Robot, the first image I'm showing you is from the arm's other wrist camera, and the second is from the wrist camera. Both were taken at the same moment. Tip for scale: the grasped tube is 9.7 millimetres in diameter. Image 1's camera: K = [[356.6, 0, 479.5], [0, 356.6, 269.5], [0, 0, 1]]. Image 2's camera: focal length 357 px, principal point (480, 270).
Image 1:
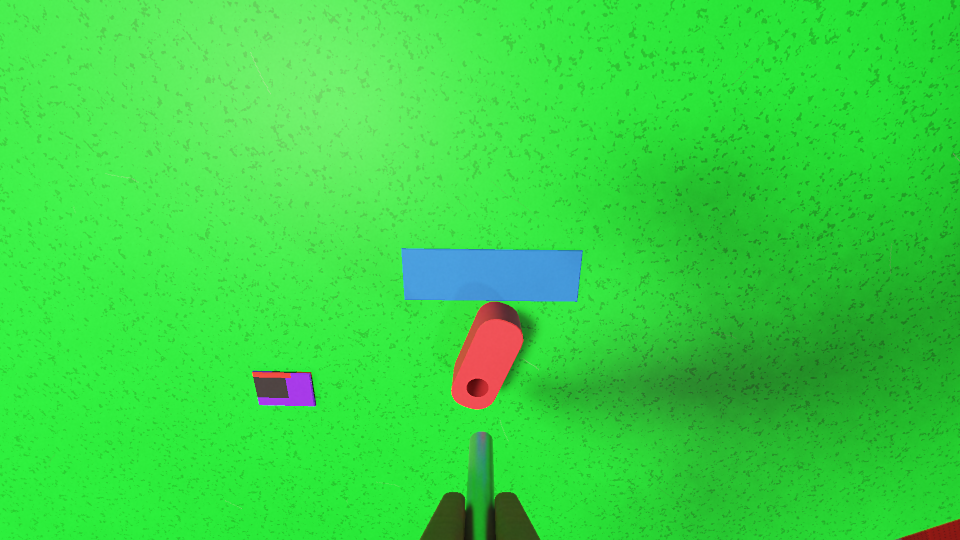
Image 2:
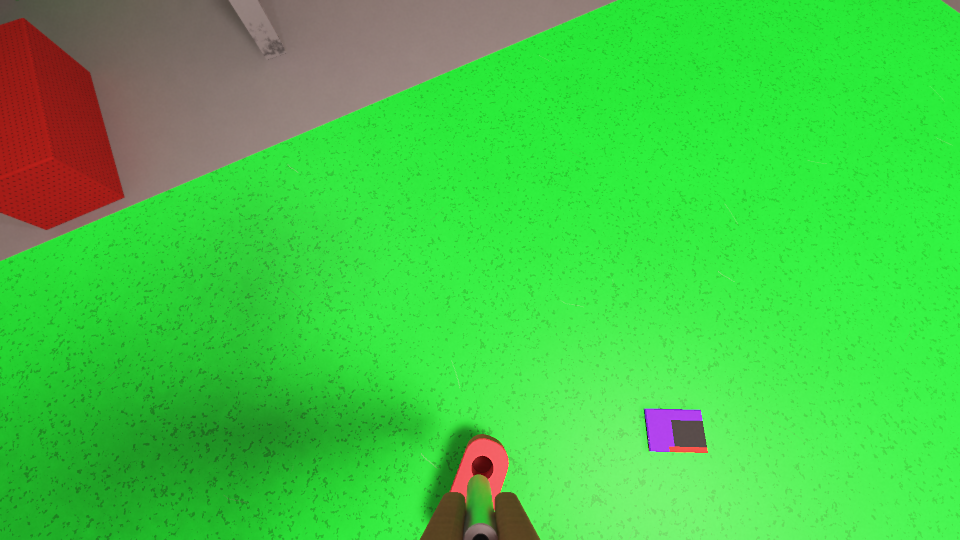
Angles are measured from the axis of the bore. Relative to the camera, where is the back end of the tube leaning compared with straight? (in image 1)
Toward the camera
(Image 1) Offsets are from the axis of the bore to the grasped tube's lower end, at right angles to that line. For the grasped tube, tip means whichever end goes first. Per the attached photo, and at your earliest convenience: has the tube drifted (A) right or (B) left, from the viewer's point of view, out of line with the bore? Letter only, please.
A
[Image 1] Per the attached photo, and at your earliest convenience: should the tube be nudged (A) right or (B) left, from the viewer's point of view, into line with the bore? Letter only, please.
B
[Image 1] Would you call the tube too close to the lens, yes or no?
Yes
